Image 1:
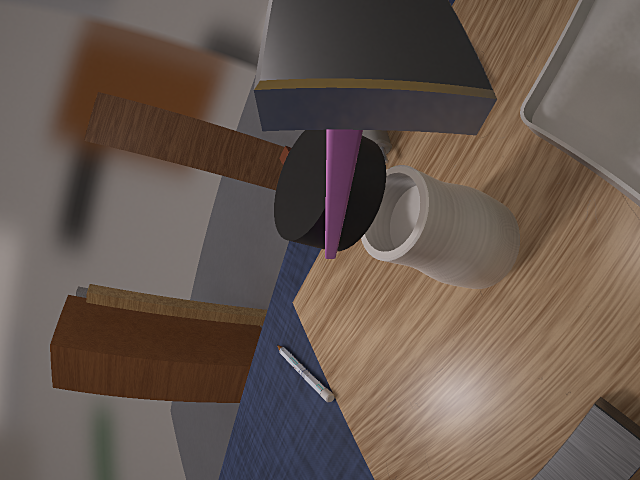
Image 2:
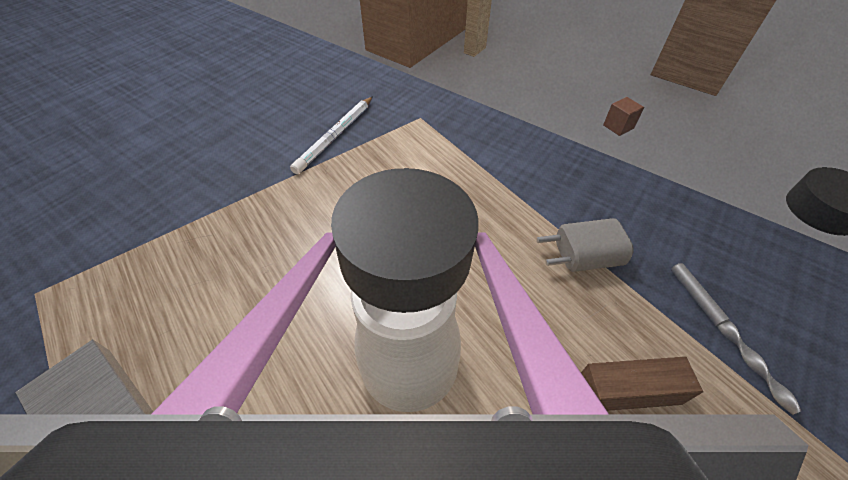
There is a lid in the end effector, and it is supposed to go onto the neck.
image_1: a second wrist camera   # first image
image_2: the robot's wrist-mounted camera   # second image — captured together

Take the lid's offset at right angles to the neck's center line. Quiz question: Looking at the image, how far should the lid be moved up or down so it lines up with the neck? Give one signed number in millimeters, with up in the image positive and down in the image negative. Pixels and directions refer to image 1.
-1.4 mm

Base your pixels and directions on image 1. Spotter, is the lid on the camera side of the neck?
No

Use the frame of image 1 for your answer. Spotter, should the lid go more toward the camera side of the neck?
Yes
